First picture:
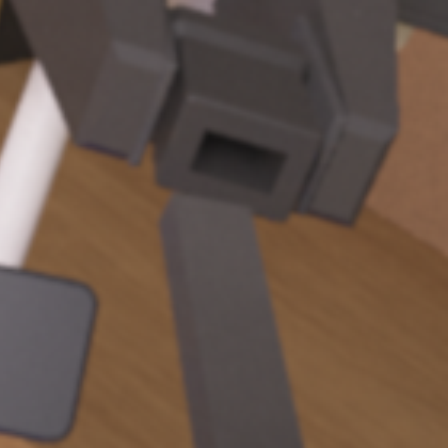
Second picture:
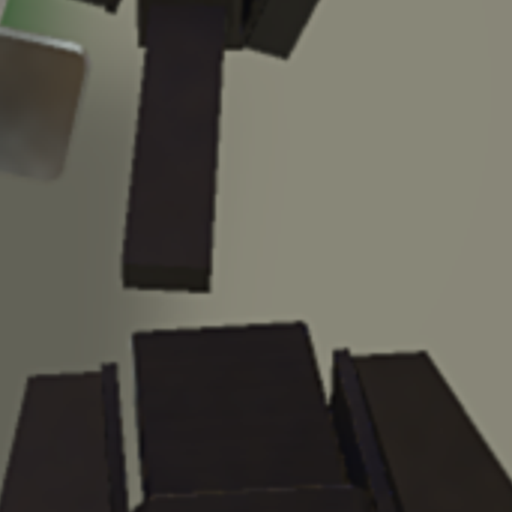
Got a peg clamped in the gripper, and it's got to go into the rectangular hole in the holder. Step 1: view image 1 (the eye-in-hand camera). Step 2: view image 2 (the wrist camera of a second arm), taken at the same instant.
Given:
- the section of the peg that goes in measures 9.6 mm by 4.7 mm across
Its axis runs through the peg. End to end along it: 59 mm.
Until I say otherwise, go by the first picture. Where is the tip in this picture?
(204, 214)
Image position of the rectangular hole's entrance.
(238, 162)
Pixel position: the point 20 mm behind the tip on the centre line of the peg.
(229, 345)
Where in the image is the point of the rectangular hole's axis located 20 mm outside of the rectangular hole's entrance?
(255, 239)
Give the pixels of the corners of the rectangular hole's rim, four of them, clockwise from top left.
(205, 128), (288, 154), (270, 195), (188, 170)
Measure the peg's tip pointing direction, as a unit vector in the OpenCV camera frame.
[-0.06, -0.69, 0.72]
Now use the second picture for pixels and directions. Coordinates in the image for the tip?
(166, 278)
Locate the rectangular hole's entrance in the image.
(219, 370)
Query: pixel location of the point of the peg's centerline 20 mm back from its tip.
(177, 139)
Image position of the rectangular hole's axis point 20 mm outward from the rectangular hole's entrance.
(197, 246)
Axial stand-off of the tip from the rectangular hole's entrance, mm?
11.6 mm
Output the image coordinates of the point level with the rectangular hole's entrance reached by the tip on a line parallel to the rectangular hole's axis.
(176, 353)
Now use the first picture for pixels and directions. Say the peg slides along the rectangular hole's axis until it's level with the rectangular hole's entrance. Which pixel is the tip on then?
(197, 171)
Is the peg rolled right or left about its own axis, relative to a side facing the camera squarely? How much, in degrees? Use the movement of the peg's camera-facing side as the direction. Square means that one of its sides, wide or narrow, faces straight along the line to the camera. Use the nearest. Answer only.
30° right
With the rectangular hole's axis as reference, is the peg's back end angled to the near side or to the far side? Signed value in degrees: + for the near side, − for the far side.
-17
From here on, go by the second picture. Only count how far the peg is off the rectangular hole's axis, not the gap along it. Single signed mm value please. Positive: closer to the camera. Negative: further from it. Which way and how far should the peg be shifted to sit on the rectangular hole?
-3.1
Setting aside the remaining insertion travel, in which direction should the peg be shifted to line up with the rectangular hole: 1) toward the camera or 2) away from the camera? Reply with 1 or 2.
2
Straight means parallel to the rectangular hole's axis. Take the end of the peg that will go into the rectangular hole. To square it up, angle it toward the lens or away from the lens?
Toward the lens
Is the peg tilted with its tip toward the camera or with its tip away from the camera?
It's tilted 13° with its tip away from the camera.
